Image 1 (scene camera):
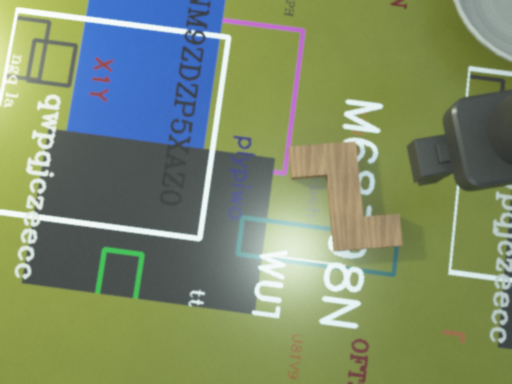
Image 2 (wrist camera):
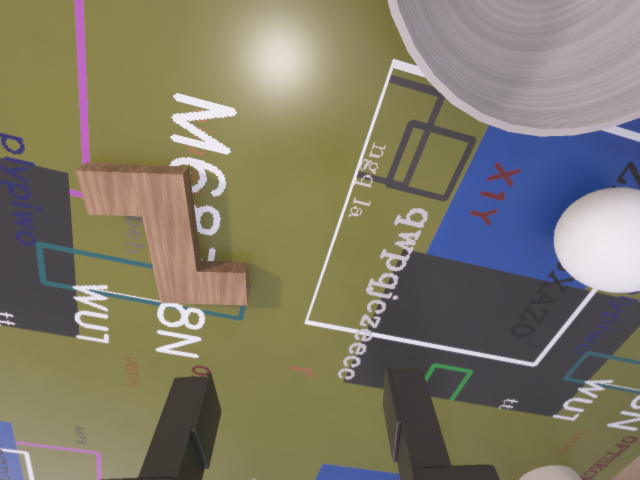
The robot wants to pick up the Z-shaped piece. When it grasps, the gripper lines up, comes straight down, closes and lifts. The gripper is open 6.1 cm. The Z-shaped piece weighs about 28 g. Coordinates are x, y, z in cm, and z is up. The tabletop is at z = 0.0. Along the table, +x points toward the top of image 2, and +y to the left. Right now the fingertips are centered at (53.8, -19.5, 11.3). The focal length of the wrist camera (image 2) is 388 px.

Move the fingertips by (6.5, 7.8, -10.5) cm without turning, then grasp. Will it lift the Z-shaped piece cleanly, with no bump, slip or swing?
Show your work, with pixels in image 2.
Open fingertips: (88, 132) and (208, 127)
Their height above the table: 0.8 cm
Way in: clear.
Between the pads: nothing. They close 0.8 cm to the side of it.
Answer: No.

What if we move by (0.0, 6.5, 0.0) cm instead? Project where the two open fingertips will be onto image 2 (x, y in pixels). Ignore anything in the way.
(37, 394) and (204, 388)

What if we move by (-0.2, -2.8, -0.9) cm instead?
(294, 373) and (452, 367)

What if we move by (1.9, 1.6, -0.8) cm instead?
(170, 339) and (341, 333)

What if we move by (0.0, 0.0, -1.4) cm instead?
(224, 361) and (378, 355)
